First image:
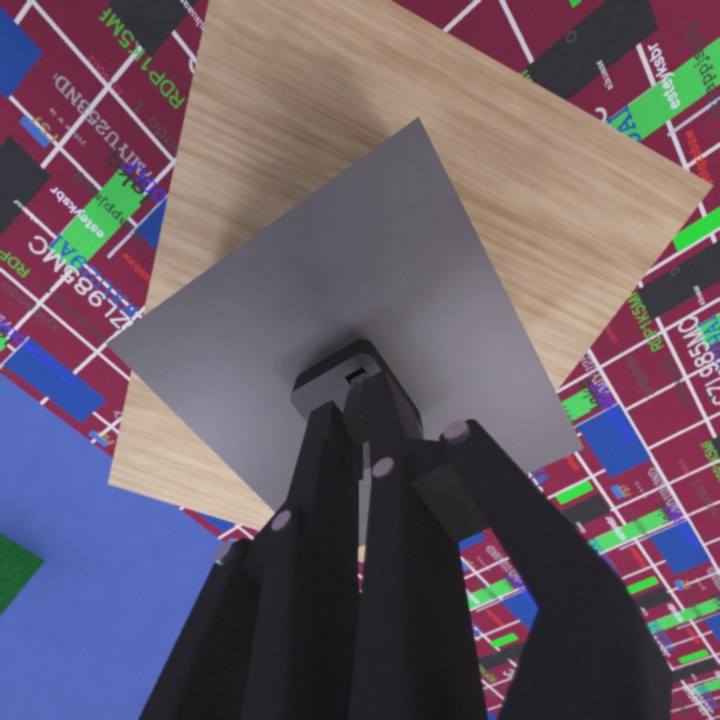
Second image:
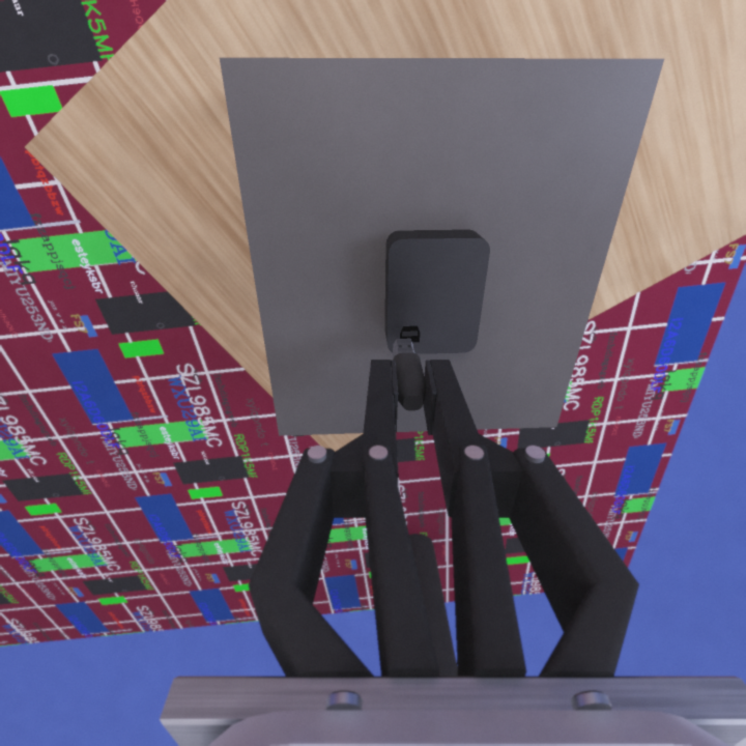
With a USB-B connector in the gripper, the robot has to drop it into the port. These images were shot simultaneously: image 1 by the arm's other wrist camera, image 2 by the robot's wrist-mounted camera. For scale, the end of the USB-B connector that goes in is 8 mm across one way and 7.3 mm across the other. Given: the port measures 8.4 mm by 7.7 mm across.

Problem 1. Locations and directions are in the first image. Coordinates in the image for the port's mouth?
(358, 379)

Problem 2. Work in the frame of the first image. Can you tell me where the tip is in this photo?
(366, 383)

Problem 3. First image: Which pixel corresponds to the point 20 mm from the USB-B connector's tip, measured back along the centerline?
(362, 409)

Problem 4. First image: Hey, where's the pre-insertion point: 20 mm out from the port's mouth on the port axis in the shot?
(357, 407)

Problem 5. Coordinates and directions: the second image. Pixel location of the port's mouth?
(410, 334)

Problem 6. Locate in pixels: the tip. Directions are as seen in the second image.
(402, 345)

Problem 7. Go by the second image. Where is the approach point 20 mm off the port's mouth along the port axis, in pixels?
(416, 357)

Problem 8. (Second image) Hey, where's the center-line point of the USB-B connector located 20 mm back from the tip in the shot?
(408, 376)

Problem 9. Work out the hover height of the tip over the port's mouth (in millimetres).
8.4

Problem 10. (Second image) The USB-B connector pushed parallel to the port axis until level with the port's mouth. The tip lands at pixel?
(400, 336)

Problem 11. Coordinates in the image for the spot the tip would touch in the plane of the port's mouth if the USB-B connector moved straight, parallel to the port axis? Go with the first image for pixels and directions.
(366, 372)

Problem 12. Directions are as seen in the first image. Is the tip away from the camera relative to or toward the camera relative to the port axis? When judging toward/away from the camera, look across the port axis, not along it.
toward

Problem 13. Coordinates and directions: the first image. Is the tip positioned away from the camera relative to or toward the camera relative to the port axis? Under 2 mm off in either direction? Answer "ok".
toward

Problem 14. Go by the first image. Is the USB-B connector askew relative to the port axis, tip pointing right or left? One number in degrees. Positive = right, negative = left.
3

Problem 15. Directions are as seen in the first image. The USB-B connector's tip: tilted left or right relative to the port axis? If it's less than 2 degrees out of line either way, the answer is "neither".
right

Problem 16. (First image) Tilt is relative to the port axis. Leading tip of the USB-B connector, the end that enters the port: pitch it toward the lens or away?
Toward the lens

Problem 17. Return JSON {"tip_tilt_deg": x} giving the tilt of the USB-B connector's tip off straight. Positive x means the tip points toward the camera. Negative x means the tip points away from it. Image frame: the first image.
{"tip_tilt_deg": -5}
